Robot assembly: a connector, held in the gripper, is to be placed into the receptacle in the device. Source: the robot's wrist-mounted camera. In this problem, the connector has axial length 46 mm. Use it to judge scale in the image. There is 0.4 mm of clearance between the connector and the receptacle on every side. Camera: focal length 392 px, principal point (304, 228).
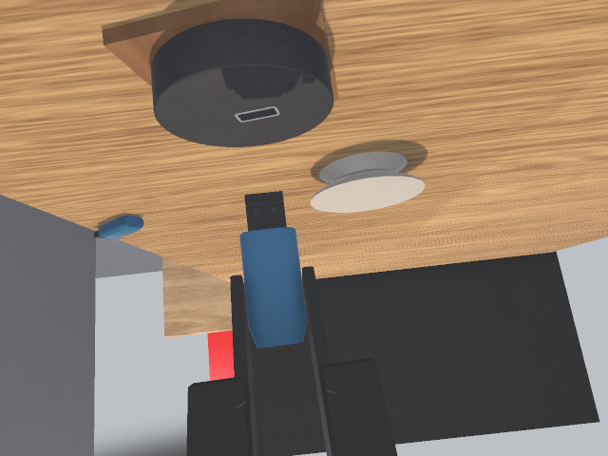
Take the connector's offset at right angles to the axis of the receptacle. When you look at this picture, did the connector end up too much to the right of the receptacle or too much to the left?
left

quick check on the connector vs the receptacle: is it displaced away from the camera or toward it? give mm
toward the camera, 2.9 mm

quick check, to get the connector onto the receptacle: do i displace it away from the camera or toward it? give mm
away from the camera, 2.9 mm
